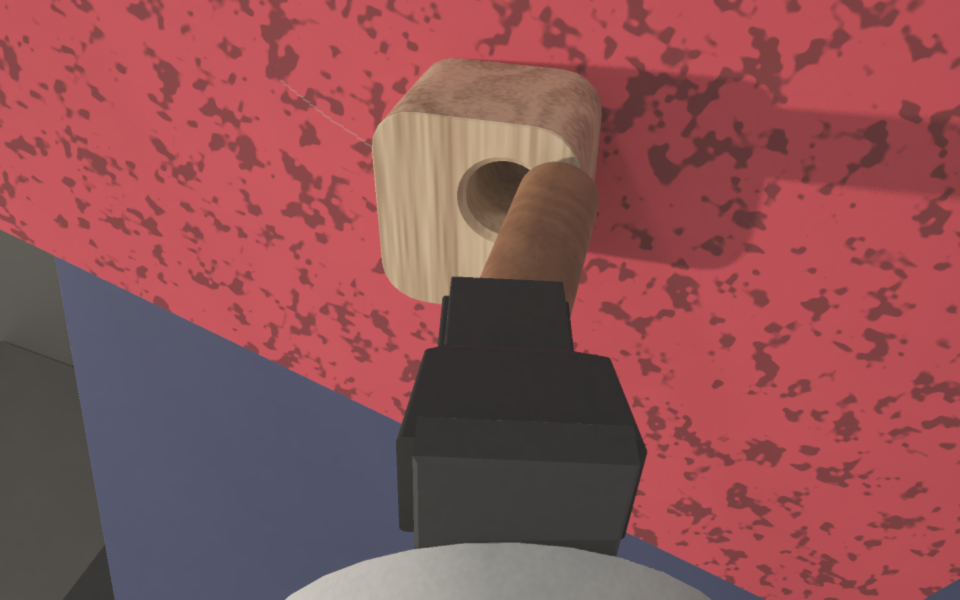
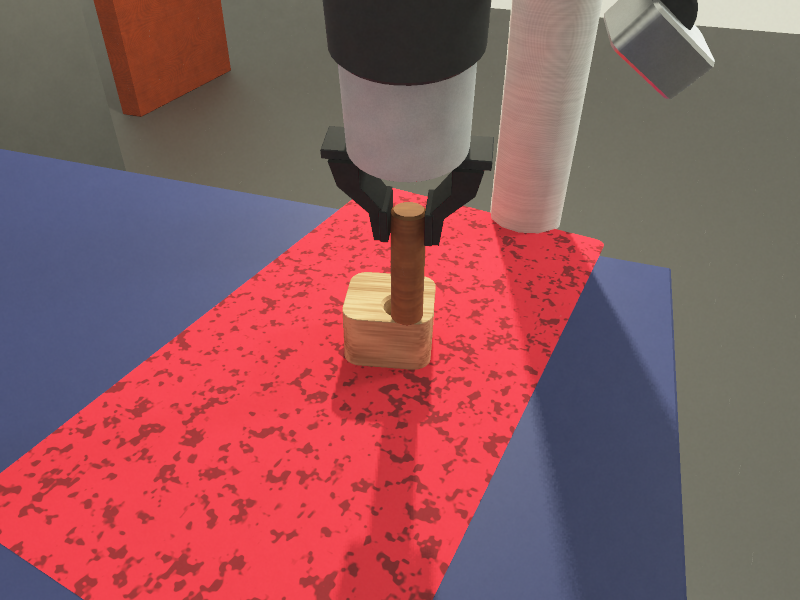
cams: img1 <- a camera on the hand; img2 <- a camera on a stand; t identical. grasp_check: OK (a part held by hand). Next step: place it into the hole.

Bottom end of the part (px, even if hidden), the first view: (559, 195)
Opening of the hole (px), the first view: (505, 203)
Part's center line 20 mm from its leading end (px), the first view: (545, 235)
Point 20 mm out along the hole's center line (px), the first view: (486, 242)
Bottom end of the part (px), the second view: (406, 316)
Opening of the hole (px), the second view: (400, 304)
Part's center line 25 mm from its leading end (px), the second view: (407, 286)
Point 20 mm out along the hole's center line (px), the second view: (400, 281)
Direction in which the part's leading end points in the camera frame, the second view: [-0.01, 0.80, 0.61]
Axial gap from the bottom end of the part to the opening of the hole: 1.8 mm
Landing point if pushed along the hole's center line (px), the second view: (406, 318)
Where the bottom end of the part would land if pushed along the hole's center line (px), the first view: (560, 192)
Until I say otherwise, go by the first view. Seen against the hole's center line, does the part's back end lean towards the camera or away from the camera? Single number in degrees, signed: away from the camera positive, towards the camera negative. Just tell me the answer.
0
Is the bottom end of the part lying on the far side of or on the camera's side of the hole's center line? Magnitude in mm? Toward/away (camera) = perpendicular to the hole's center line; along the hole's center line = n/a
9.8 mm to the camera's side
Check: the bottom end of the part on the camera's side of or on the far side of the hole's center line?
Camera's side
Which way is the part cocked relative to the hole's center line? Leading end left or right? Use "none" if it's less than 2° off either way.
none
